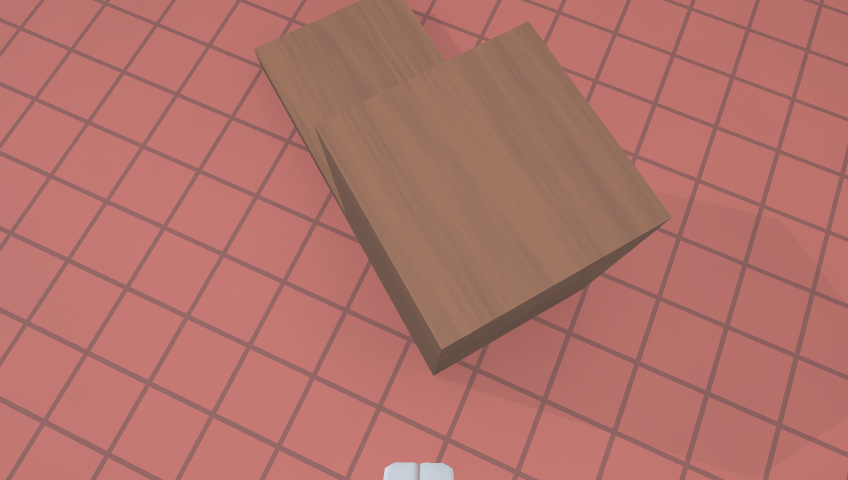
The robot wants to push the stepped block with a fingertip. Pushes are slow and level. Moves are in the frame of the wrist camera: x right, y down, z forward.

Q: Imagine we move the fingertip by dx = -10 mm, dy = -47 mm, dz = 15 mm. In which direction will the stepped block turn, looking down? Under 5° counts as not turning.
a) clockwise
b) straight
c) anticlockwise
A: b
